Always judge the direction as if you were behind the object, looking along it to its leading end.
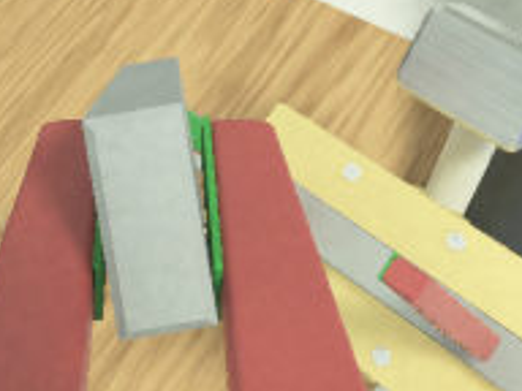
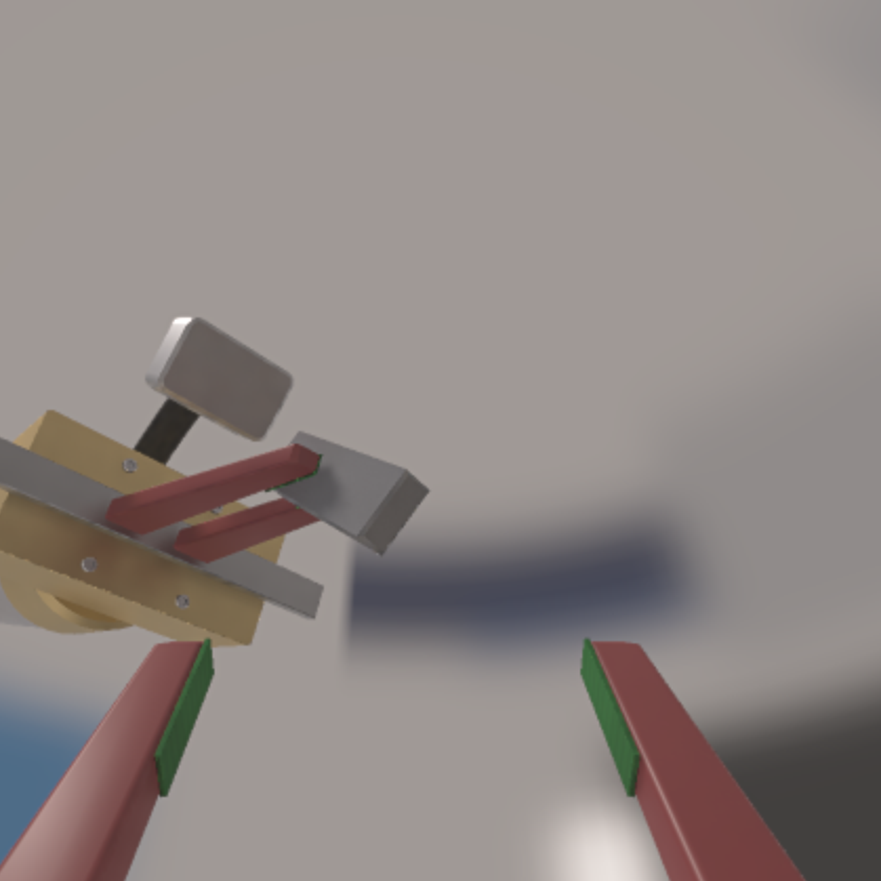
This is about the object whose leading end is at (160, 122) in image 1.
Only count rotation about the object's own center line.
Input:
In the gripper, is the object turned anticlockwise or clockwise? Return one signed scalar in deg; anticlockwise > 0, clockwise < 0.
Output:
10
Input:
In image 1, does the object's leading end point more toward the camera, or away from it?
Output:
away
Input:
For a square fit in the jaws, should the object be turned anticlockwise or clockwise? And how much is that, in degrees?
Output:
clockwise, 10°
